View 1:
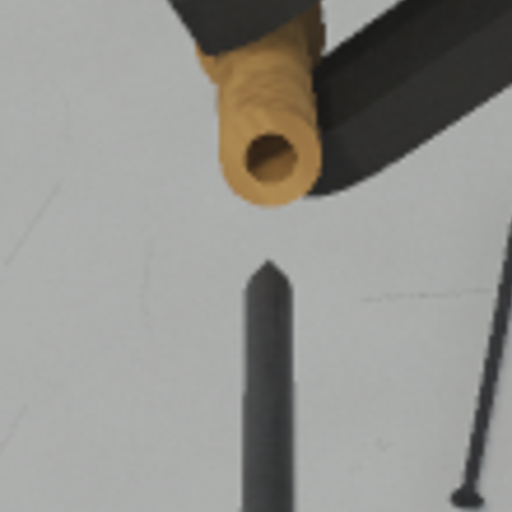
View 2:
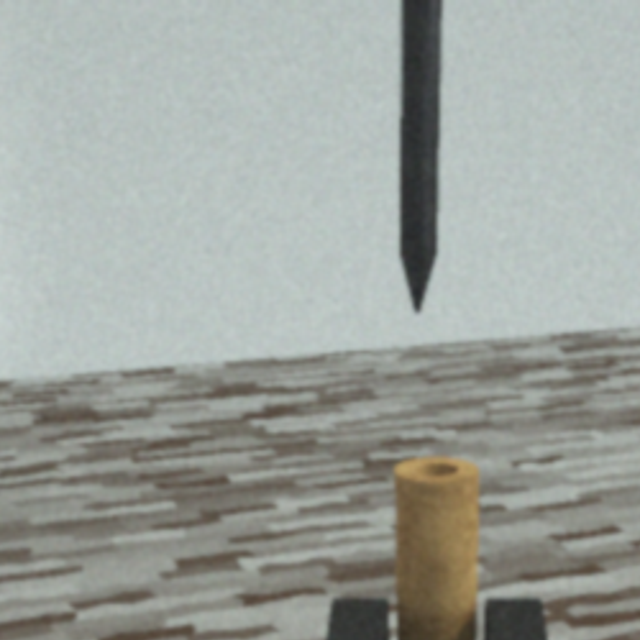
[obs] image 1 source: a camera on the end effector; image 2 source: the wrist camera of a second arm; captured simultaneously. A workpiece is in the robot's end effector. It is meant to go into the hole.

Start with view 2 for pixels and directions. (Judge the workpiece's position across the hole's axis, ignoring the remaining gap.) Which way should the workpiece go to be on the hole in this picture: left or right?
right
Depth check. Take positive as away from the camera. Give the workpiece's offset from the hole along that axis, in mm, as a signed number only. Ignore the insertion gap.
+2
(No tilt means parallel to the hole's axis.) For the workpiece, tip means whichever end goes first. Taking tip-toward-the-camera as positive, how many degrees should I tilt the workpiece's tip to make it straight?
-2 degrees
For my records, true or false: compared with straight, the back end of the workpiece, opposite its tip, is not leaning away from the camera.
False
